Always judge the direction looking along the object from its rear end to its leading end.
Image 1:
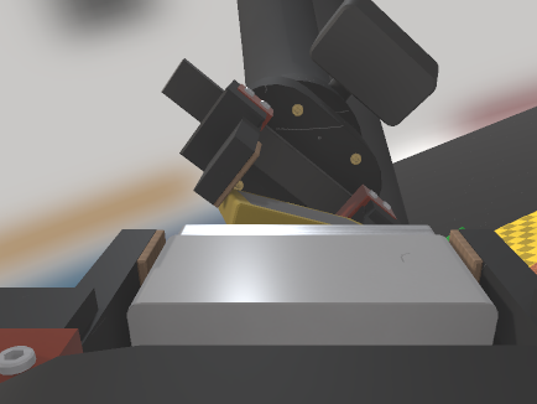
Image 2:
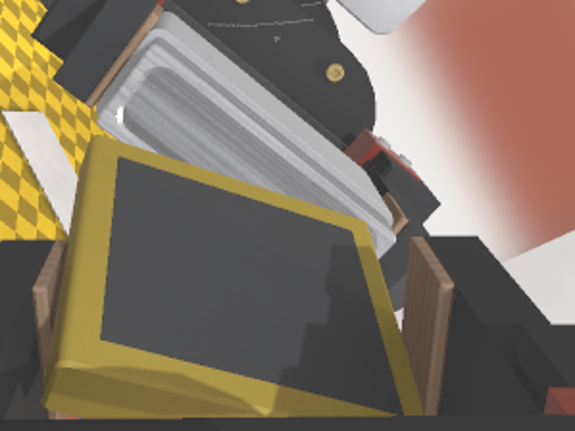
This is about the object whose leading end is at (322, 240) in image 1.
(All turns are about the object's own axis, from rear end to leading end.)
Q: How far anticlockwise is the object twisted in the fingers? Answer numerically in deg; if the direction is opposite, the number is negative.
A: -23

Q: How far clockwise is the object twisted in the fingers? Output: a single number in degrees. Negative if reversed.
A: 23
